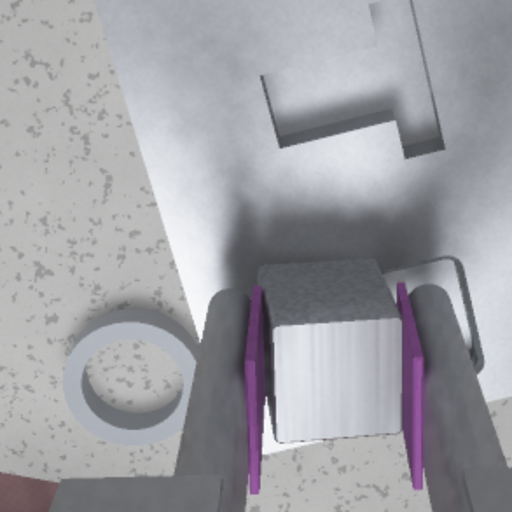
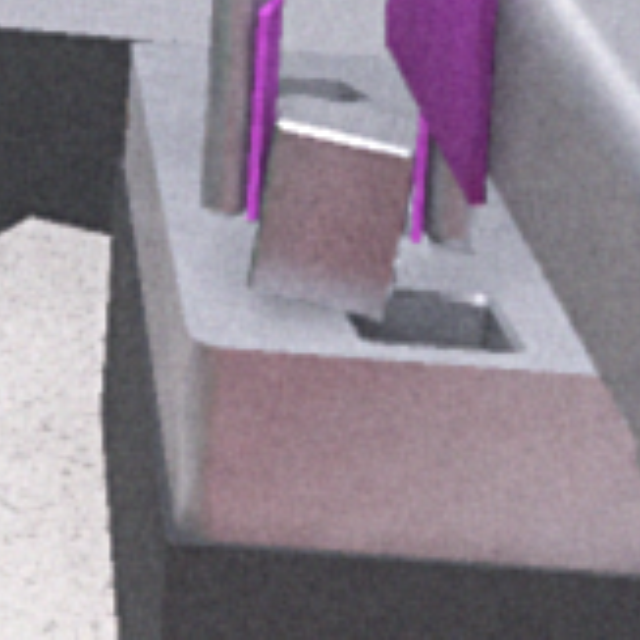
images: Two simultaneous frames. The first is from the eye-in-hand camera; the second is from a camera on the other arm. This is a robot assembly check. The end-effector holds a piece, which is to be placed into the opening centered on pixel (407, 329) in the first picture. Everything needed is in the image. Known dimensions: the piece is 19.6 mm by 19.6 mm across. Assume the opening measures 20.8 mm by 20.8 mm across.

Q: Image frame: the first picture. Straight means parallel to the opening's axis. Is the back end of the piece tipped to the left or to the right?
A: right
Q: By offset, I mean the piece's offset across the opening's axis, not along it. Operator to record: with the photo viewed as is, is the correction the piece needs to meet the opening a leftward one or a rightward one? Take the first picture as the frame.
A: Rightward
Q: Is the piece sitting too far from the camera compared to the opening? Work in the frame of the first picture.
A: No
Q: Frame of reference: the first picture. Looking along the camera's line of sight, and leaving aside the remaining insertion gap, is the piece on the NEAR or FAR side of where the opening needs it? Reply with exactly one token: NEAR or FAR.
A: NEAR
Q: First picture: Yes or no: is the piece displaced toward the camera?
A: Yes
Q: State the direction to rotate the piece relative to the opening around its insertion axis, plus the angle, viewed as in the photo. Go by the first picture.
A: counterclockwise, 13°
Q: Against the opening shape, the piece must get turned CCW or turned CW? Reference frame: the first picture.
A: CCW
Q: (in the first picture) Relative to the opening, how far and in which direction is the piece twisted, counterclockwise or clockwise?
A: It's twisted 13° clockwise.
